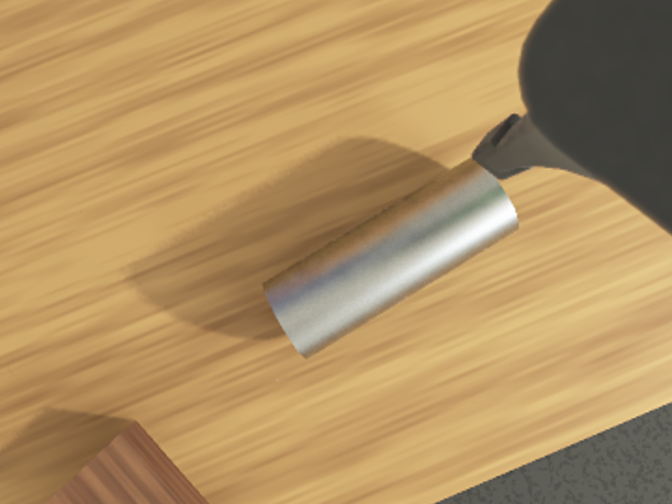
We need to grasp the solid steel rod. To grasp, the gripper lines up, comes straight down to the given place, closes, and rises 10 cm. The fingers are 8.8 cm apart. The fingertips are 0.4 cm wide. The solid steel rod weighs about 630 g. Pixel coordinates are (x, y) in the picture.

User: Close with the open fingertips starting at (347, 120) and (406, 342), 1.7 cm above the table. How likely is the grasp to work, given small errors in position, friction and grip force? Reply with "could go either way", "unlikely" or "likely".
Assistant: could go either way
